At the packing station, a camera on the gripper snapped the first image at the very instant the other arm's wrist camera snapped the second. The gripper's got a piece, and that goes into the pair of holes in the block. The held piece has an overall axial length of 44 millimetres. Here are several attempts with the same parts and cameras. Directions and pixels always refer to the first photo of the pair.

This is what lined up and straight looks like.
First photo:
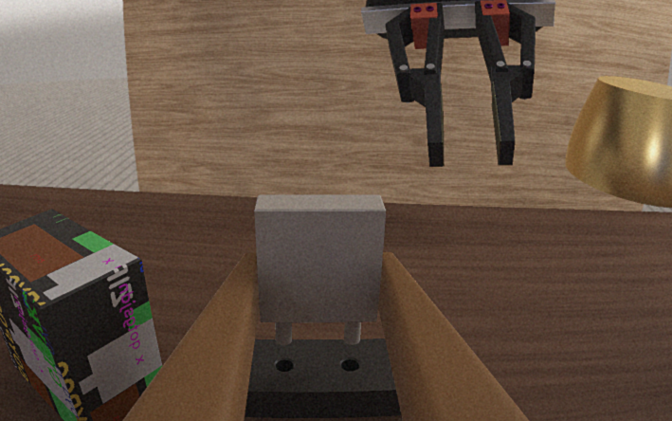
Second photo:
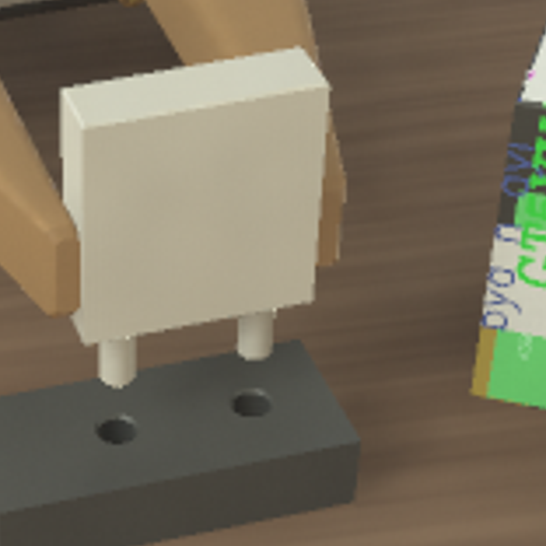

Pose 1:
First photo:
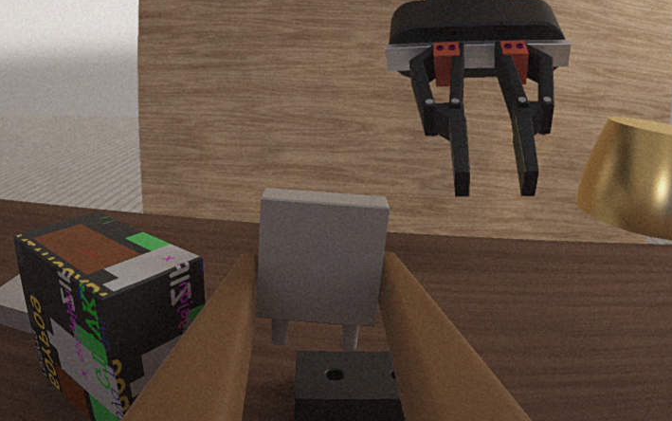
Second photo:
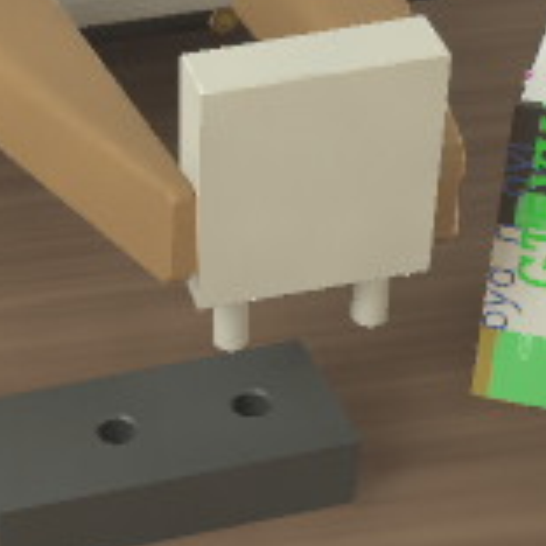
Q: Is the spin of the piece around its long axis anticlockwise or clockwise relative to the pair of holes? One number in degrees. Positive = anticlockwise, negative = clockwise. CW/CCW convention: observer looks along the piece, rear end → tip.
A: -3
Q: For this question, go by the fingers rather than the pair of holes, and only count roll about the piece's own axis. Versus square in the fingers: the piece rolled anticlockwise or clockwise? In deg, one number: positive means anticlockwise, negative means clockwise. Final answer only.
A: -3
